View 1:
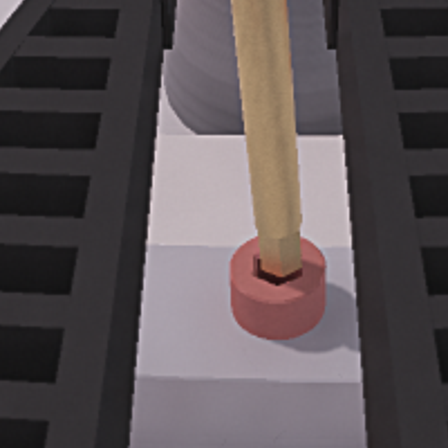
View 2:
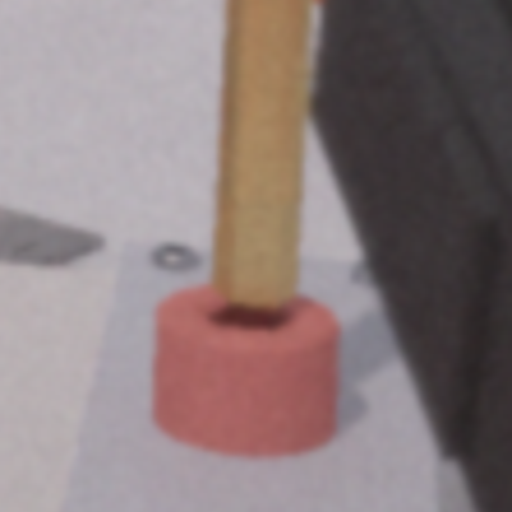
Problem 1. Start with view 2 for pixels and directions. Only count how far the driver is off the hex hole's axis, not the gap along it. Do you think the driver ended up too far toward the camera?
No

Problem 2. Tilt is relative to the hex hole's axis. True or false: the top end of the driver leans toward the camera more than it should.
True
